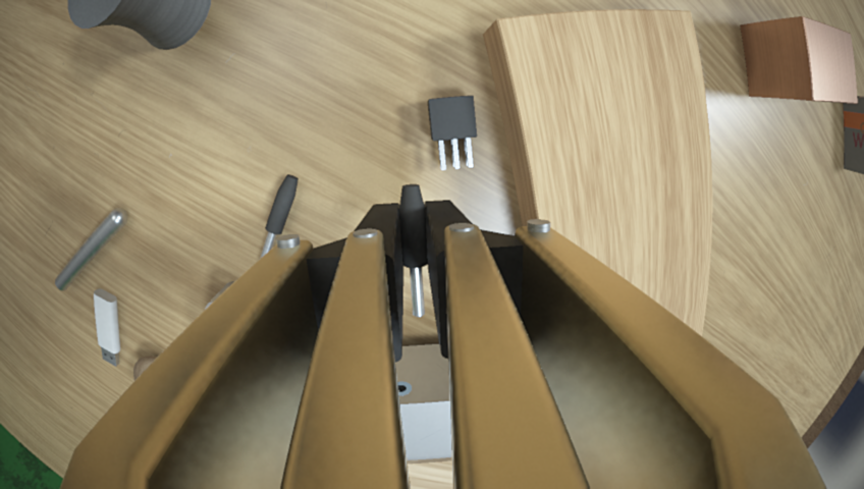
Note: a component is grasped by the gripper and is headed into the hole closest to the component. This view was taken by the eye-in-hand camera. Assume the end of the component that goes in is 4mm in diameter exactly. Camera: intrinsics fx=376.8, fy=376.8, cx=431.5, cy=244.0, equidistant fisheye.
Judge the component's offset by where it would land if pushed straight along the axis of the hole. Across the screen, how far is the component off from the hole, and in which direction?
8.5 mm to the right
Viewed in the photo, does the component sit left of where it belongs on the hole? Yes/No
No
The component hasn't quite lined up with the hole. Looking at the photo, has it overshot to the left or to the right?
It has overshot to the right.
